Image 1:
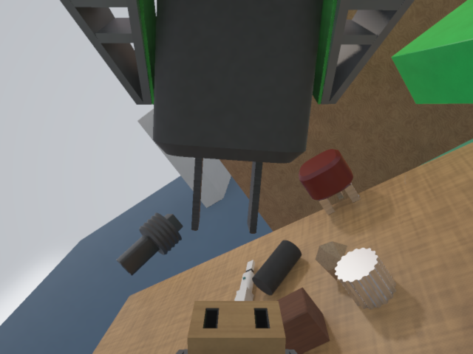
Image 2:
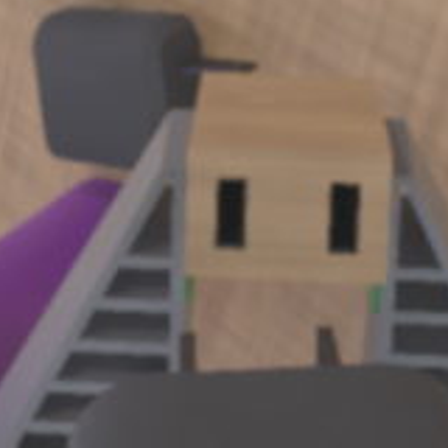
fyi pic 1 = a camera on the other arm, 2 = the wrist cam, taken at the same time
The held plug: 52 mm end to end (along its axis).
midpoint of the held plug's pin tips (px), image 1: [223, 227]
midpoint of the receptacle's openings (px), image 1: [236, 317]
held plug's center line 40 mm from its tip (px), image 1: [237, 42]
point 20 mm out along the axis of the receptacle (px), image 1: [236, 244]
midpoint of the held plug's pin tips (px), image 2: [256, 360]
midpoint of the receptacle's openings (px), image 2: [287, 216]
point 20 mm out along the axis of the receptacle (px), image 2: [288, 301]
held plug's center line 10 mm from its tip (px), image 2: [263, 417]
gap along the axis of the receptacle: 25.5 mm
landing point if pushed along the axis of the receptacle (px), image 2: [260, 242]
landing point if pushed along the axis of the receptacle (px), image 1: [224, 325]
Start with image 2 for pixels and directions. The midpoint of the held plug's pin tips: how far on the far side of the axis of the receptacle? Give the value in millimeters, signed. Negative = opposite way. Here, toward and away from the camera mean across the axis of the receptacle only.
3.1
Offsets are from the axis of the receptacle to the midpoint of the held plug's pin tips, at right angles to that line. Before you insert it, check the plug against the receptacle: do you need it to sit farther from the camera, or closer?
Closer
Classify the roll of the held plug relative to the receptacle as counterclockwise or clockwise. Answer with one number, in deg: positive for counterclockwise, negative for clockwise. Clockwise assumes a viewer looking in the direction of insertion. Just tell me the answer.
3
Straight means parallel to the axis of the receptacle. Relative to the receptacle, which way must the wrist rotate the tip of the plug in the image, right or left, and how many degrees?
Right, 4 degrees
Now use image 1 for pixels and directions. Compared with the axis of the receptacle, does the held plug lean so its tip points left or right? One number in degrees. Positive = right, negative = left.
-4
